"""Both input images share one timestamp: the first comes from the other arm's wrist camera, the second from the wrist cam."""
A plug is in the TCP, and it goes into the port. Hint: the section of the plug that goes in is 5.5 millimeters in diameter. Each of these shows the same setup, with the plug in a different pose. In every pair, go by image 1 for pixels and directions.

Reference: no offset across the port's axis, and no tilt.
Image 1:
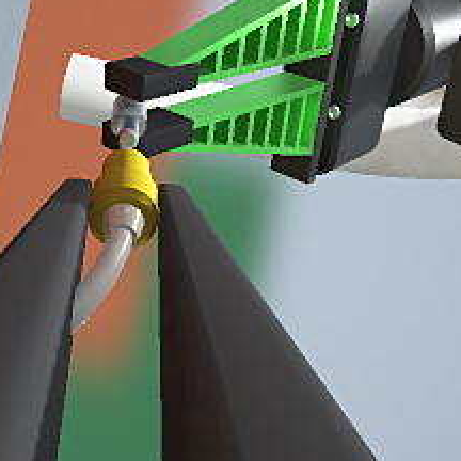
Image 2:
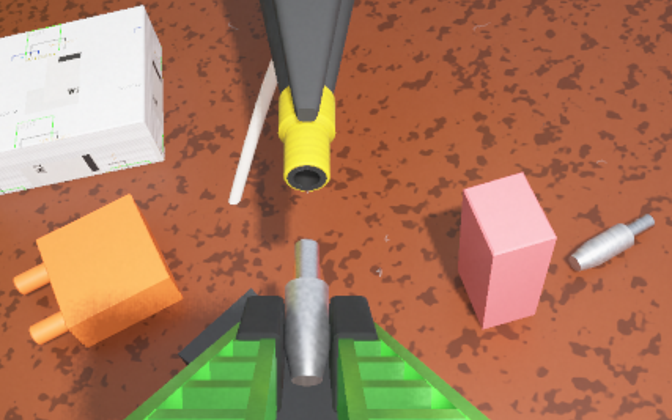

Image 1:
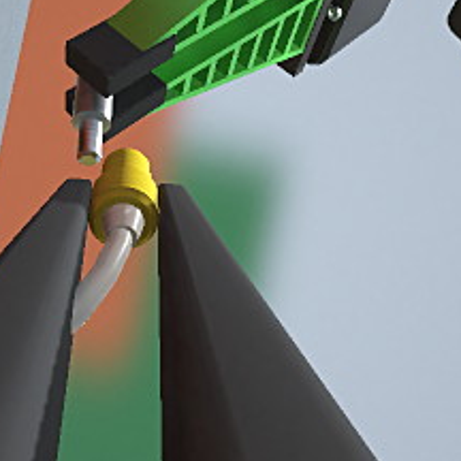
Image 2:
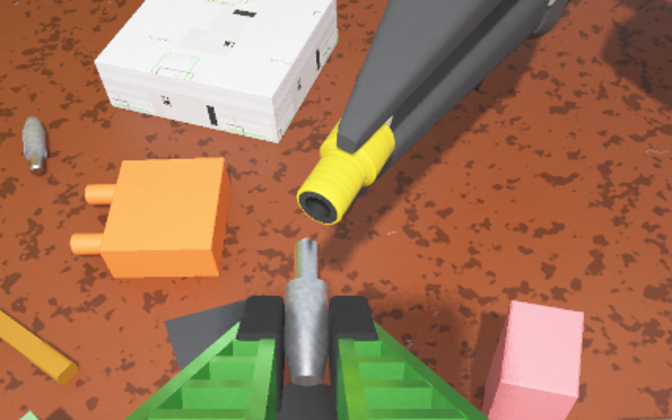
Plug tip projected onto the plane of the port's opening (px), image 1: [87, 167]
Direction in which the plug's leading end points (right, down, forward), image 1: [-0.01, 0.81, -0.59]

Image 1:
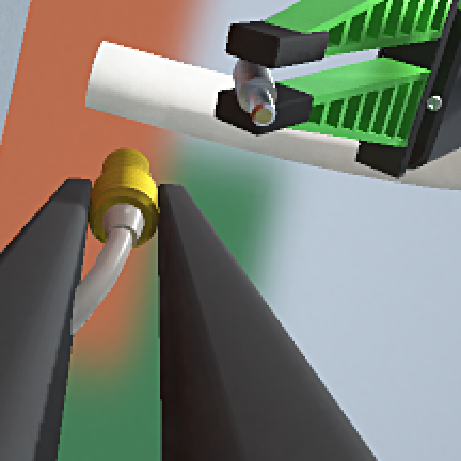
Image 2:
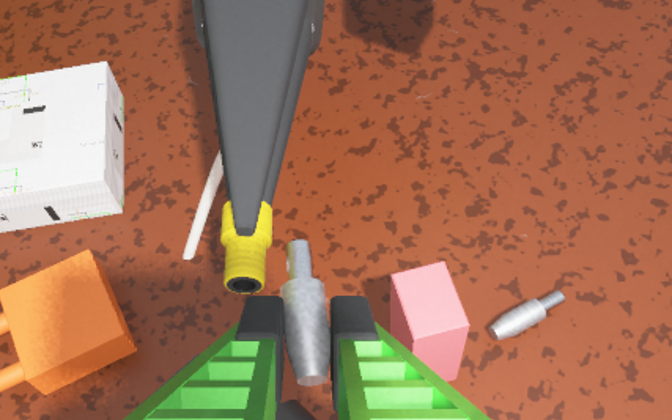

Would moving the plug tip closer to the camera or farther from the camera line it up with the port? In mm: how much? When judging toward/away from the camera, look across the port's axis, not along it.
4.2 mm farther
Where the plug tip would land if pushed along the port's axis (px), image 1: [267, 124]
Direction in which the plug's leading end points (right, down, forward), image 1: [-0.02, 0.51, -0.86]

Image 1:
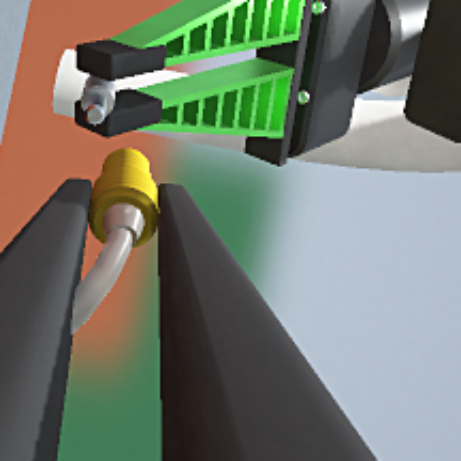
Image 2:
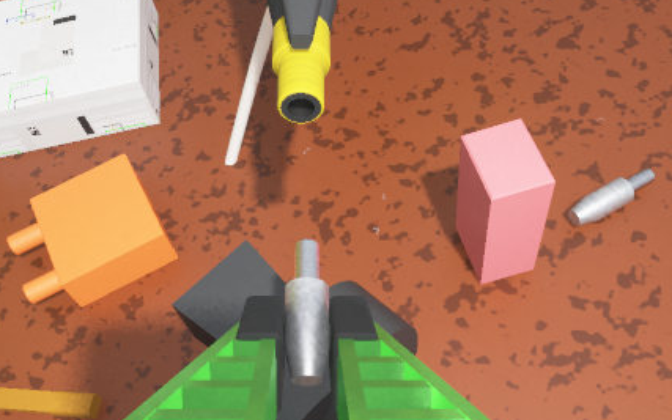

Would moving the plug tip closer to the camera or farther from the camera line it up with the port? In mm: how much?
0.7 mm farther
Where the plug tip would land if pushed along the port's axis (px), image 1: [85, 161]
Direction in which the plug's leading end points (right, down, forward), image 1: [0.01, 0.42, -0.91]

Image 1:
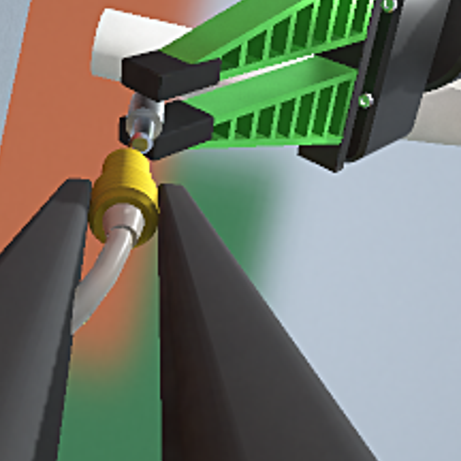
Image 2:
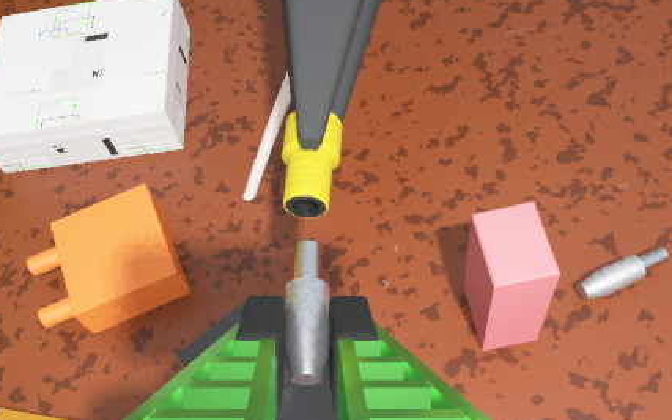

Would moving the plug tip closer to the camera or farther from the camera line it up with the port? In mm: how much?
1.4 mm farther
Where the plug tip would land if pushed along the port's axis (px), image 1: [140, 164]
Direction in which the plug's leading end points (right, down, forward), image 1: [-0.07, 0.48, -0.87]
